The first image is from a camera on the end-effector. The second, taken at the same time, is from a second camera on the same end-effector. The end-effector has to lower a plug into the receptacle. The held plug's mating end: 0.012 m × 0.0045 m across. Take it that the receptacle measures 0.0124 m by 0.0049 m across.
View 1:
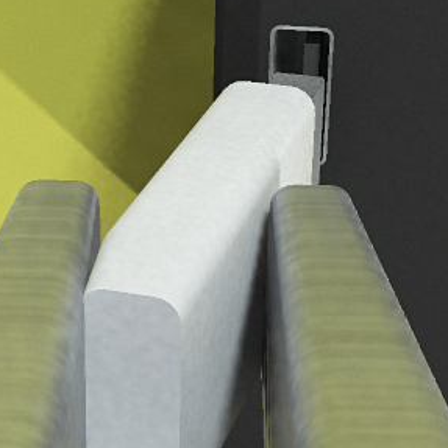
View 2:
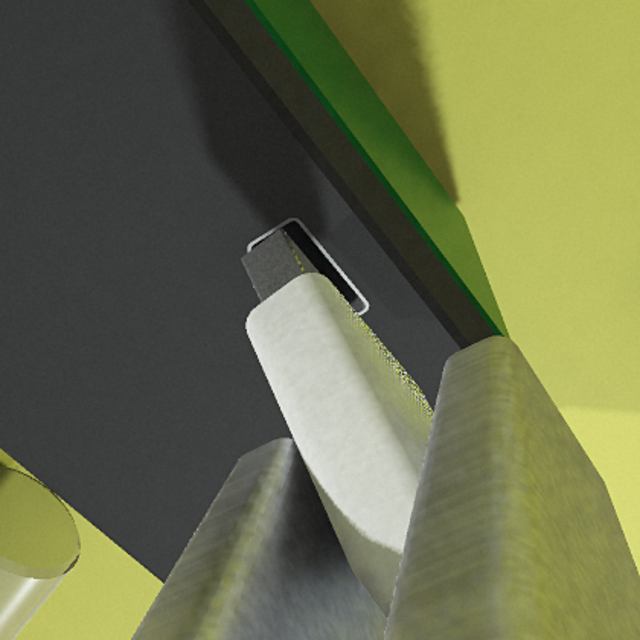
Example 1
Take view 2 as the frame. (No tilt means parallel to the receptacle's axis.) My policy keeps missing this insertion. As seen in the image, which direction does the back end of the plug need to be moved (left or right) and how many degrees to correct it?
Left, 8 degrees
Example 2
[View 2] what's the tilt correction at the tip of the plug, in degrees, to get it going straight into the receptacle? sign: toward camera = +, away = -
+4°
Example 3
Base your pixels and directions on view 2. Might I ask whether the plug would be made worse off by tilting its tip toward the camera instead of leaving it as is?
No
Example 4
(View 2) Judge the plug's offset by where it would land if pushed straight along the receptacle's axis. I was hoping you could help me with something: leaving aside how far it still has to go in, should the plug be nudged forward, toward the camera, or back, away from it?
back
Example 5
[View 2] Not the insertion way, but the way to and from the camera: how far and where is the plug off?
2.3 mm too close to the camera
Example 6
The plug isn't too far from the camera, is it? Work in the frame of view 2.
No, it isn't.
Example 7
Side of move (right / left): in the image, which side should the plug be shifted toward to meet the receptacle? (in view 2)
Right
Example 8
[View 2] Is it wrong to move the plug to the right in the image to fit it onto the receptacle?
No
